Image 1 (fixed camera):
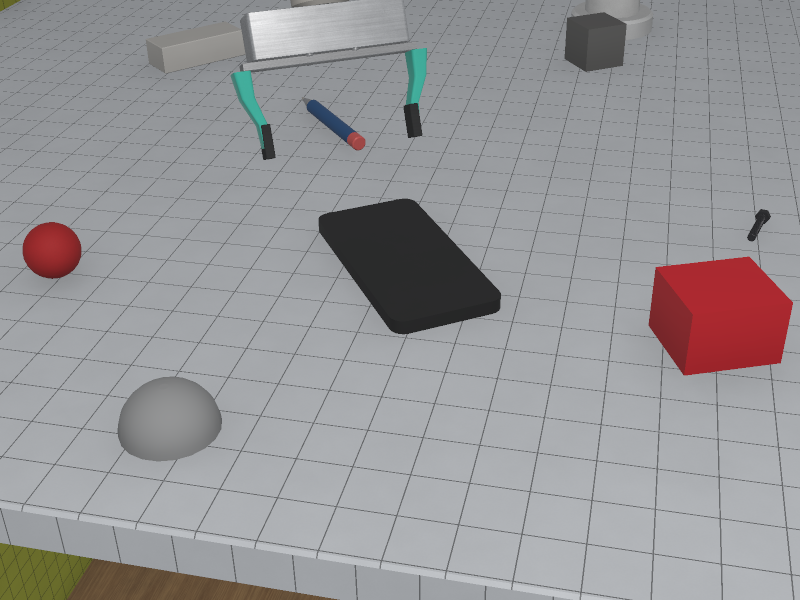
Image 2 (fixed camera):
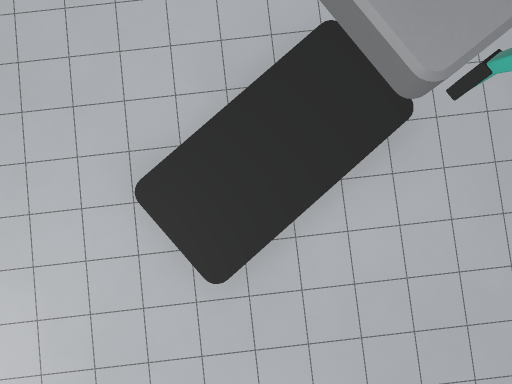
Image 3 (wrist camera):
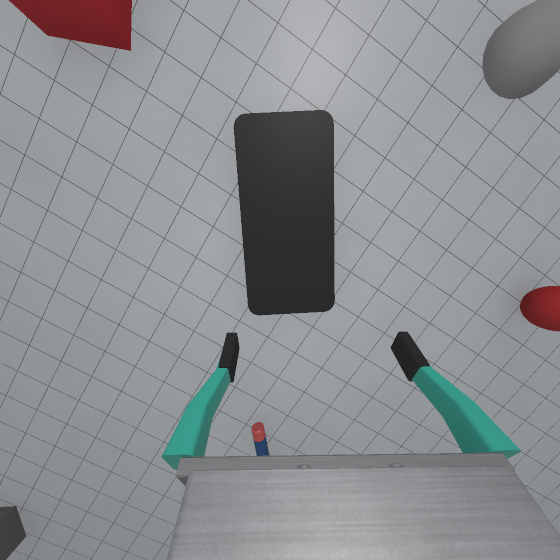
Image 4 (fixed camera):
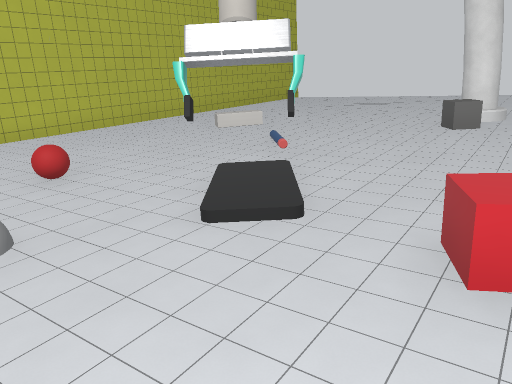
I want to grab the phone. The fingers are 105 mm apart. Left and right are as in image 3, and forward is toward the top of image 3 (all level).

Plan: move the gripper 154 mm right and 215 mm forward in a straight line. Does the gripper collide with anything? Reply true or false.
false
